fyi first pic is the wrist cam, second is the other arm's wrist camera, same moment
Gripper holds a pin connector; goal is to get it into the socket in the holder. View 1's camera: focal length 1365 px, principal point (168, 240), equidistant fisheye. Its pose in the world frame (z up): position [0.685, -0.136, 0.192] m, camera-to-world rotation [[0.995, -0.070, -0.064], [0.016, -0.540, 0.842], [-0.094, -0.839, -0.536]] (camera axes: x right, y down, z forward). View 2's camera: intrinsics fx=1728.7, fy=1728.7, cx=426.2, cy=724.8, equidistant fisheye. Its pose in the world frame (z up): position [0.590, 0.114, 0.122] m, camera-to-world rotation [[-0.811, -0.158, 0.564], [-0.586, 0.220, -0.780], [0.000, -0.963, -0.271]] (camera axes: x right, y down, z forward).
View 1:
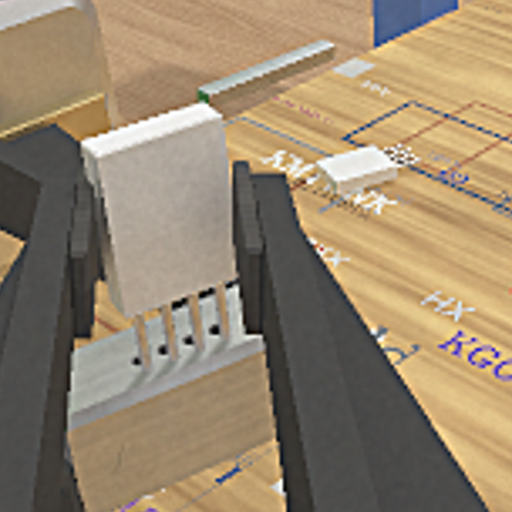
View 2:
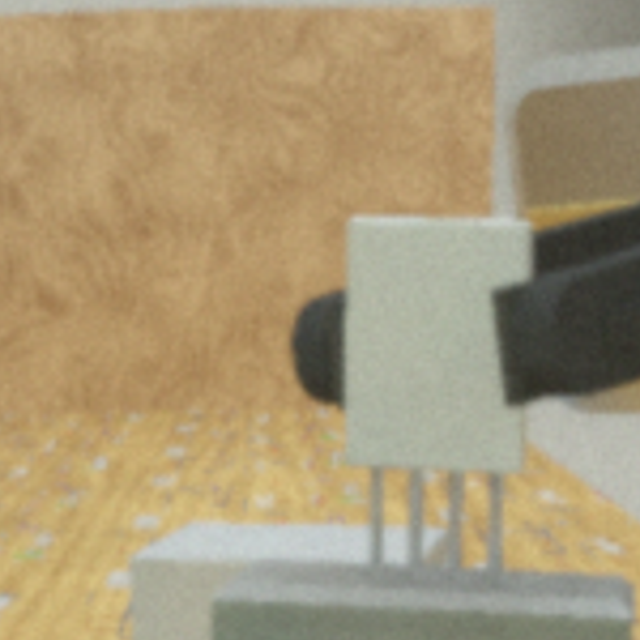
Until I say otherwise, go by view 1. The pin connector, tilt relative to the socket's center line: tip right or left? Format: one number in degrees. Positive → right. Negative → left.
1
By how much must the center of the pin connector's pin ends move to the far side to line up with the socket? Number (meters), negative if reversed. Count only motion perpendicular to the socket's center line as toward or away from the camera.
0.0022
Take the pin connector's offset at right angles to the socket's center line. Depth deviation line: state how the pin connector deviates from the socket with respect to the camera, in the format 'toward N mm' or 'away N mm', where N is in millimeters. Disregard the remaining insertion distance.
toward 2.2 mm
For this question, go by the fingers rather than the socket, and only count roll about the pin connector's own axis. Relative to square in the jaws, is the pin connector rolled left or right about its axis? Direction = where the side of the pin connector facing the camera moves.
right
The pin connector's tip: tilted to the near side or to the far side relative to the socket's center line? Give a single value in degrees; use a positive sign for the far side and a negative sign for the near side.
-2
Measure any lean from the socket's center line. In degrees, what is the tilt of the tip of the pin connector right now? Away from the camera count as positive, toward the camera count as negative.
-2°
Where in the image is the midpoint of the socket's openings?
(178, 344)
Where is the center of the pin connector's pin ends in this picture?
(187, 352)
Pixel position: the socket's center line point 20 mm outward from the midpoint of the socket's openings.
(158, 204)
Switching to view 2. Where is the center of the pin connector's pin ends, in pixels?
(434, 568)
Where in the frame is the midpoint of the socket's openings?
(431, 575)
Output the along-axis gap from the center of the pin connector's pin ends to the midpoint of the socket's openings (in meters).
0.0002
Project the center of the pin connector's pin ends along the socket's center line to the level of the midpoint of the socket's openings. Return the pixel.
(434, 570)
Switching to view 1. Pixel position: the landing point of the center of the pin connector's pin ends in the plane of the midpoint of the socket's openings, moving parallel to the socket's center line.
(187, 354)
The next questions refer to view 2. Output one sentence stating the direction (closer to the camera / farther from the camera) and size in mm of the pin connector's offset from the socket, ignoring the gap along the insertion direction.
The pin connector is 2.3 mm farther from the camera.
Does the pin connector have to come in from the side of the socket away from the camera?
Yes
